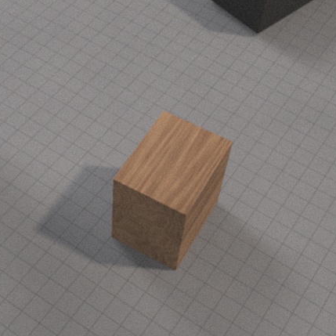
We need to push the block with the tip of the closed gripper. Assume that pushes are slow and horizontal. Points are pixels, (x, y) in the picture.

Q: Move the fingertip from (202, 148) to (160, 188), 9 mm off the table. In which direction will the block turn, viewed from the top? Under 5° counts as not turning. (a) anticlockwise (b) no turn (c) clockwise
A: a
